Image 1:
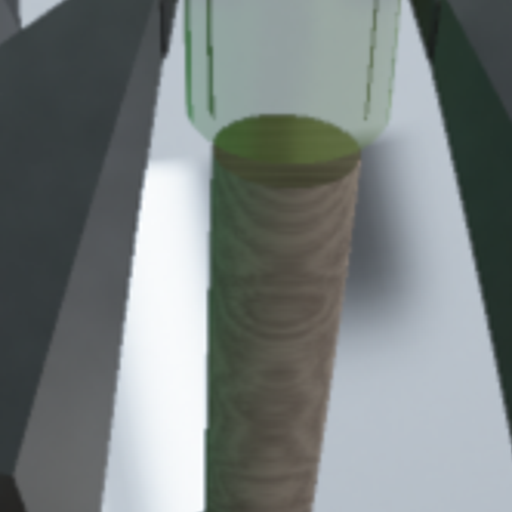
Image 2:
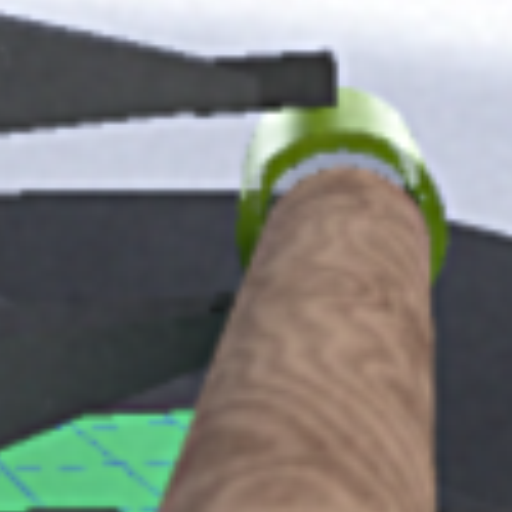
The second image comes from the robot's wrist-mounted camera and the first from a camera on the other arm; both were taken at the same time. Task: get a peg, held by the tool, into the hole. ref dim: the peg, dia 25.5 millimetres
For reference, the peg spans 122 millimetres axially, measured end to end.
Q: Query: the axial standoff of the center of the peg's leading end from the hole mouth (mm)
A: 9.4 mm

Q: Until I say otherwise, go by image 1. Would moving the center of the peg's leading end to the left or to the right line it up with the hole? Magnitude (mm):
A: 0.0 mm

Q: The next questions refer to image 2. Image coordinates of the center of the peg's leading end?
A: (346, 248)

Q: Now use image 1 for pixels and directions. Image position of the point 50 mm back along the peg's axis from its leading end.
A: (270, 357)

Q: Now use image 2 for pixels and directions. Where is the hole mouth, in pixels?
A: (342, 233)

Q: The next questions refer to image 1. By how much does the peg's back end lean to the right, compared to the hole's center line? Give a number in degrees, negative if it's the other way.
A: -2

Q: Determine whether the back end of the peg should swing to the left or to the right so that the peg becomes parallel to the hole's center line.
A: Right

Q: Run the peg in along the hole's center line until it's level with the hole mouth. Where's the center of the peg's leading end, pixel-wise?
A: (288, 102)

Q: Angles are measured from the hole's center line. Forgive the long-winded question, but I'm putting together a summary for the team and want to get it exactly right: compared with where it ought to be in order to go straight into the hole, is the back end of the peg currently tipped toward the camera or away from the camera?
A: Toward

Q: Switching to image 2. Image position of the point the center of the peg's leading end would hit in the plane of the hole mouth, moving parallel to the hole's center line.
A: (343, 233)

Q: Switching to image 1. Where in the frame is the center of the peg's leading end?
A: (286, 148)

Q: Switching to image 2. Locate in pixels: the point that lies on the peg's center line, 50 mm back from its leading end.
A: (326, 363)

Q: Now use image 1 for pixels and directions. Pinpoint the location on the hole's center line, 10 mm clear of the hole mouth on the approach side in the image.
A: (286, 152)

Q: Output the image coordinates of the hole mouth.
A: (288, 103)

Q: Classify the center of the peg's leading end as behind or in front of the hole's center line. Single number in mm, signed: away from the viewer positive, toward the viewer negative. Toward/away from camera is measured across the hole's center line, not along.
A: 0.2

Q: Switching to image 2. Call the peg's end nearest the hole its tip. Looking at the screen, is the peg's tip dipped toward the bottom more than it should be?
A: No

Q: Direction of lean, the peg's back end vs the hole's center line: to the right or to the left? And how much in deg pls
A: Left, 5 degrees

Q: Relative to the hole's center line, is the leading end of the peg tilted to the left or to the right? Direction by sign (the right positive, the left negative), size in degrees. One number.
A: 5
